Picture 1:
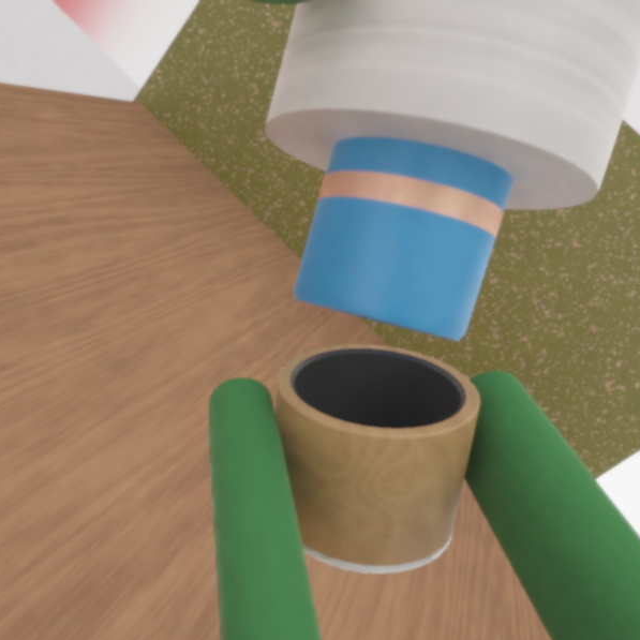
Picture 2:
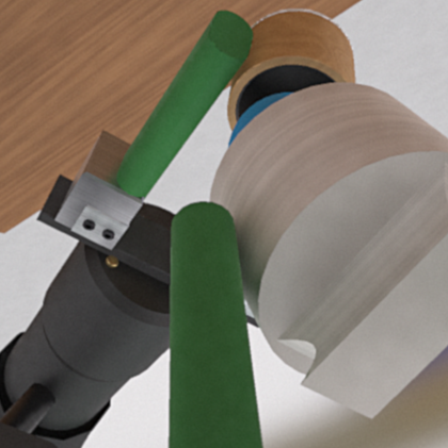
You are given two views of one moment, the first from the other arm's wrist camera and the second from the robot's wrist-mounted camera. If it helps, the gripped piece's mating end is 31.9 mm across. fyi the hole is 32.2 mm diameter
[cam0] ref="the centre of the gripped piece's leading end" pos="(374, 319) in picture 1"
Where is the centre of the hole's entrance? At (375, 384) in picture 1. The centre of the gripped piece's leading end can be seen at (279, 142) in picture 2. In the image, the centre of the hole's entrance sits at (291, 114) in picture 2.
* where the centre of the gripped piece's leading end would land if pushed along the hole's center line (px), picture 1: (366, 388)
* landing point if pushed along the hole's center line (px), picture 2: (281, 114)
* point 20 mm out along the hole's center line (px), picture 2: (289, 153)

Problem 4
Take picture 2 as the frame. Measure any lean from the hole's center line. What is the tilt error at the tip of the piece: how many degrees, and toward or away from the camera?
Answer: 9° away from the camera
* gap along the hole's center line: 14.6 mm
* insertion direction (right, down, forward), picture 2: [0.12, -0.64, 0.76]

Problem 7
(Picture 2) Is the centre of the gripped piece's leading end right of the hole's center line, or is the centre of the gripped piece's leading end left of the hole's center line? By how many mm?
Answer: 2.9 mm left

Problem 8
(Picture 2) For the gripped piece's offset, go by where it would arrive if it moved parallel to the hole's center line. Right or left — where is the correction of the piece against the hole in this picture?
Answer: Right

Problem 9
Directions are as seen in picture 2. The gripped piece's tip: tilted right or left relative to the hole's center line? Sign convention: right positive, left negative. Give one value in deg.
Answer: -23

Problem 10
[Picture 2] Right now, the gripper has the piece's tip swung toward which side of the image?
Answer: Left
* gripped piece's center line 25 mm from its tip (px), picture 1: (413, 186)
